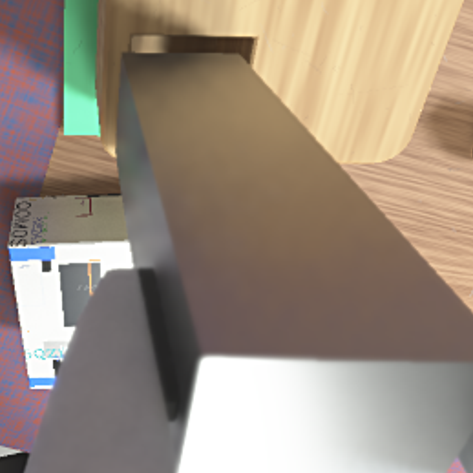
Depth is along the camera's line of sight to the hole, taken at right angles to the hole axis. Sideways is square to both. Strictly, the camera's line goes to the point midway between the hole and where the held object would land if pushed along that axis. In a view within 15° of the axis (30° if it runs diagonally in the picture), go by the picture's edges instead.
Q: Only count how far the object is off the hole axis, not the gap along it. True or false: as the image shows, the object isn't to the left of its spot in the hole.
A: False

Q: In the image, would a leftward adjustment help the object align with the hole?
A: No

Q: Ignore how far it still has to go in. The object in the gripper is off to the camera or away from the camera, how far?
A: Away from the camera, 1.0 mm.

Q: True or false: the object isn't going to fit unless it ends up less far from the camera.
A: True
